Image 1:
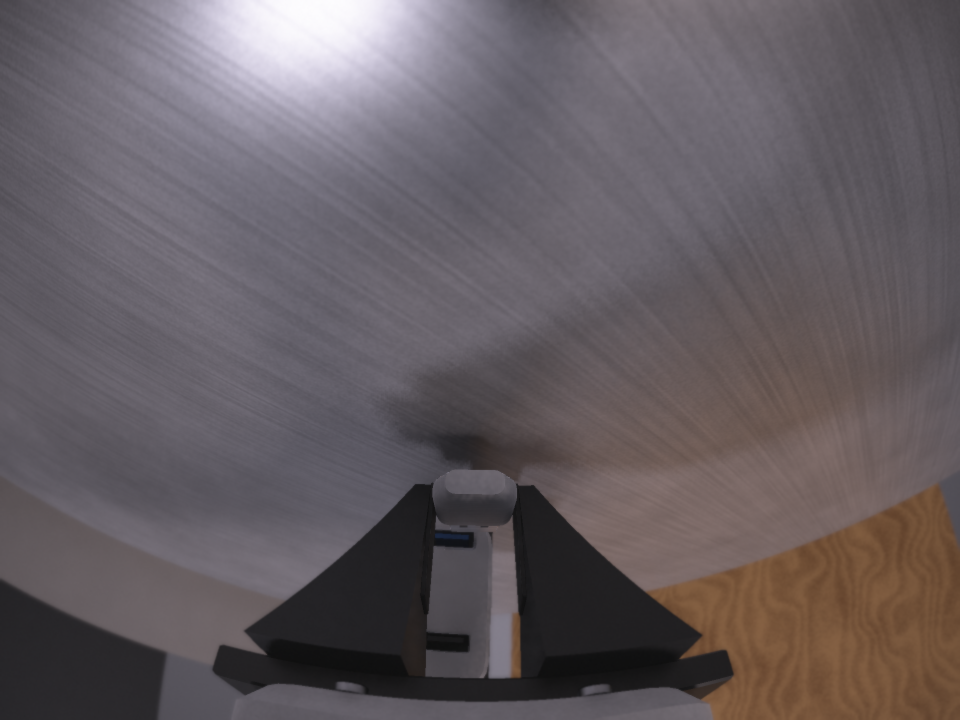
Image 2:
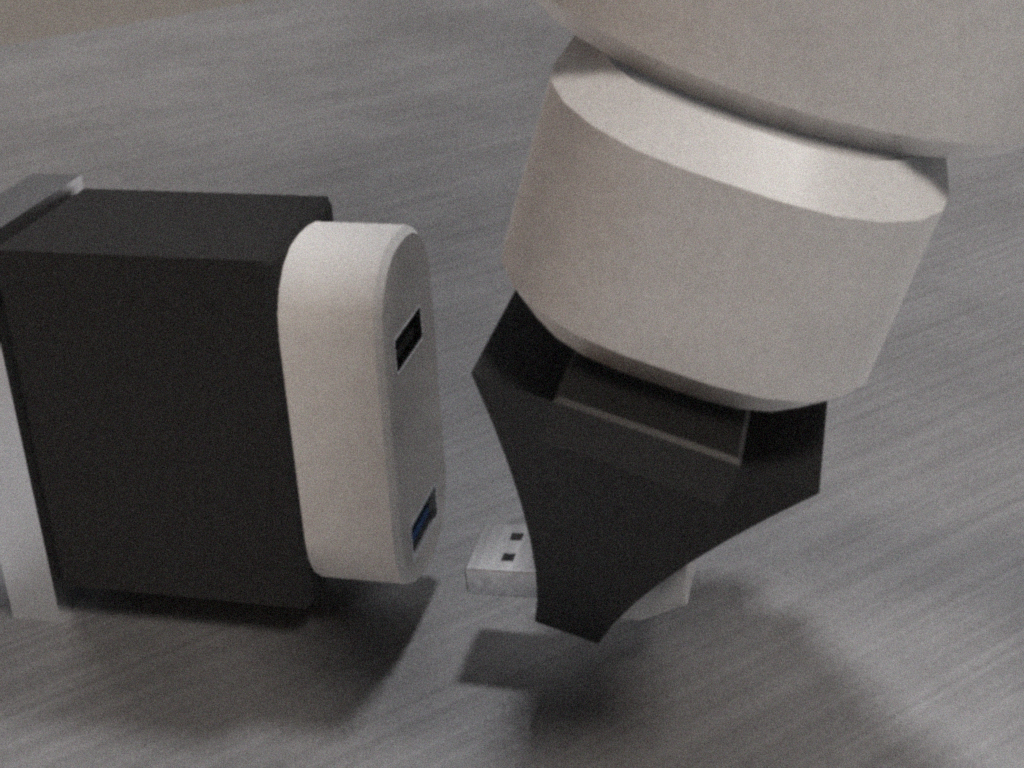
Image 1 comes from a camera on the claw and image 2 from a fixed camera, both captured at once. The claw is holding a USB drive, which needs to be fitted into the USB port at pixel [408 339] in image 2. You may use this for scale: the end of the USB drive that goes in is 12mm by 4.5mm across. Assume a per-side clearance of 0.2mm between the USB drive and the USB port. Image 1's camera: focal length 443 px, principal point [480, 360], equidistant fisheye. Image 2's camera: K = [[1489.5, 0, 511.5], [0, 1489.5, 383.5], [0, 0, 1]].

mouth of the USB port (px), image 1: [445, 642]
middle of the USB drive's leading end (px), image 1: [473, 524]
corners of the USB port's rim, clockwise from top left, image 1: [422, 631], [469, 634], [468, 652], [420, 649]
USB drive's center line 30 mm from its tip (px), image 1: [475, 484]
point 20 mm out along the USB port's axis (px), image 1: [439, 637]
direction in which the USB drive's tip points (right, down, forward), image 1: [-0.02, 0.61, 0.80]
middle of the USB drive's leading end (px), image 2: [476, 557]
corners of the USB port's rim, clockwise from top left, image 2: [419, 305], [422, 336], [397, 373], [394, 341]
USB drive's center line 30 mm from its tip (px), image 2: [682, 569]
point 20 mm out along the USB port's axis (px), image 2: [547, 346]
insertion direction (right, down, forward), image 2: [-0.97, -0.06, 0.22]
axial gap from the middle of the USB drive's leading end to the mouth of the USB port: 9.5 mm
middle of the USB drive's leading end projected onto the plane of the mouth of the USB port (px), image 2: [413, 552]
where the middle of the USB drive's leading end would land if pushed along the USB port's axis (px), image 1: [473, 534]
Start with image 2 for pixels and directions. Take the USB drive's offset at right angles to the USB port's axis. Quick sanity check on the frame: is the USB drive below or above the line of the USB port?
Below
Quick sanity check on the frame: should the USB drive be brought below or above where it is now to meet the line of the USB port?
Above
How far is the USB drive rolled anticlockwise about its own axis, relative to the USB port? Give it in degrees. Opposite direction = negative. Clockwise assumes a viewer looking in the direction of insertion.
+2
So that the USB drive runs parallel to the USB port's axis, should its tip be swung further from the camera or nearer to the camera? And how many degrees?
nearer, 1 degree
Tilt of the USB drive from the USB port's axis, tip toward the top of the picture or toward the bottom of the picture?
down
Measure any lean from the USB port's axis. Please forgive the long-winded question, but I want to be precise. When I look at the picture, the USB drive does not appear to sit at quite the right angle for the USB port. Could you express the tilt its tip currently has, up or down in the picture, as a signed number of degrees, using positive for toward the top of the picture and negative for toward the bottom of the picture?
-2°
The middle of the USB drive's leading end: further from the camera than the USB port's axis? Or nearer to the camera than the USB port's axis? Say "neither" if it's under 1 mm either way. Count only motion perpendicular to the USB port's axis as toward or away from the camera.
further
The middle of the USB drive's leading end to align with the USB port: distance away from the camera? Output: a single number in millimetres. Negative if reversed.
-10.1
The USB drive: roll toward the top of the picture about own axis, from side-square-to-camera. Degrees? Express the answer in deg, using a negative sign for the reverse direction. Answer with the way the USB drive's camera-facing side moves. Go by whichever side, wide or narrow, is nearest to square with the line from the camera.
-35
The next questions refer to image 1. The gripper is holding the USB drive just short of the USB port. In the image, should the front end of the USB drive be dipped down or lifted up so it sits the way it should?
down
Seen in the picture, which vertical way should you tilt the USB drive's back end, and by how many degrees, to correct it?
Up, 2°
